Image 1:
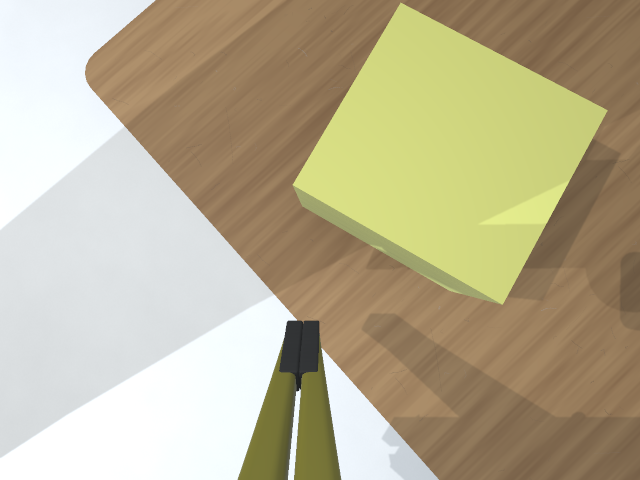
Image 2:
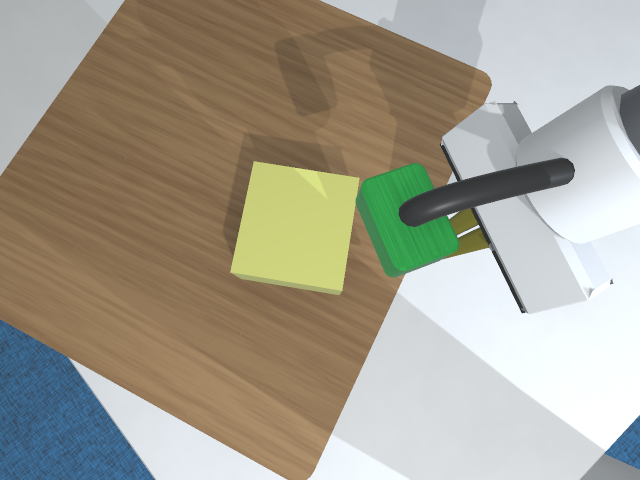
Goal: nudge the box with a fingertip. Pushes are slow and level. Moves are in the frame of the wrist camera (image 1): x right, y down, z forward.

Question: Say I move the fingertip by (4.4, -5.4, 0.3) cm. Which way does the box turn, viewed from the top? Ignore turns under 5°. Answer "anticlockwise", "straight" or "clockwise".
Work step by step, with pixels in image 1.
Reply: The push goes from (303, 329) to (402, 205).
In image 1, it goes mostly up.
The center of mass is at (428, 166). Projected to the push's height, it's at (442, 154).
The push's line passes through the center of mass.
Pushing up, through the center of mass, slides it with almost no turn.
Answer: straight
